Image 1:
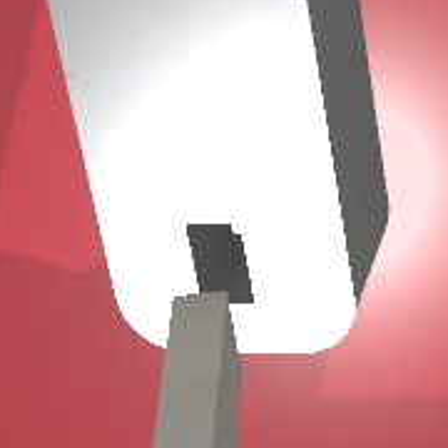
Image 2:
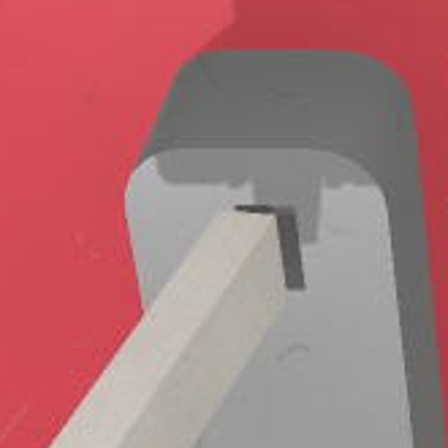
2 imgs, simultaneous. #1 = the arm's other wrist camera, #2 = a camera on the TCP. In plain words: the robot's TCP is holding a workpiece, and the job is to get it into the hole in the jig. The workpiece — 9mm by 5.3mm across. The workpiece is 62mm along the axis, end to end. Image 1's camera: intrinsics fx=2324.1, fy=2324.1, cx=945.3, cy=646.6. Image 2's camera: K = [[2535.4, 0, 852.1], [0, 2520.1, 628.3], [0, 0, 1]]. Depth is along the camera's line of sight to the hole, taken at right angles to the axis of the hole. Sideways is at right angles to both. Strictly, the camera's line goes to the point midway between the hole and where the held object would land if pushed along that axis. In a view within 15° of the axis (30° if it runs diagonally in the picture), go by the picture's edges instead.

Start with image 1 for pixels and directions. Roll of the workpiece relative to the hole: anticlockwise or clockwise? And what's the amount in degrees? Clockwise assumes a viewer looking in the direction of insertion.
0°
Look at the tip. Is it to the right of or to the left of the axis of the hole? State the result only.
right
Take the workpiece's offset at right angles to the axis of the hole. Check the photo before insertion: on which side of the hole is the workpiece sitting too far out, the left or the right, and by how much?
The right, 1.7 mm
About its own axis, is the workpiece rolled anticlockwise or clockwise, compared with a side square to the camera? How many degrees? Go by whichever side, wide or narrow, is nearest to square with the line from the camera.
anticlockwise, 15°
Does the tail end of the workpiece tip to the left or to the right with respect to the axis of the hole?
right
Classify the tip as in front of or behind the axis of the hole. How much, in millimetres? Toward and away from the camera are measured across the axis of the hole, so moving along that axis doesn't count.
behind, 3.3 mm
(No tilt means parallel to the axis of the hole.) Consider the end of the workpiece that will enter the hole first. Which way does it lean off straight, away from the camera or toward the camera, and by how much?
Away from the camera, 6°
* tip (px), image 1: (207, 332)
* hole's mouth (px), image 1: (220, 263)
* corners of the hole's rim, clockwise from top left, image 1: (184, 223), (240, 223), (255, 303), (201, 303)
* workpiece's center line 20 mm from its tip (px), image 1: (197, 432)
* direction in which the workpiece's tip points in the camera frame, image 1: [-0.20, -0.59, 0.78]
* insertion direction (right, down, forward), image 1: [-0.02, -0.62, 0.79]
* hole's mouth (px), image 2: (270, 248)
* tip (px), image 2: (254, 254)
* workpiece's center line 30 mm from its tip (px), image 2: (132, 434)
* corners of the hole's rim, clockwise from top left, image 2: (234, 205), (294, 205), (305, 290), (247, 290)
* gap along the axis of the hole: 7.7 mm
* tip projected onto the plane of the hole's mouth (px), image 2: (267, 214)
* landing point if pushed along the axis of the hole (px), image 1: (224, 295)
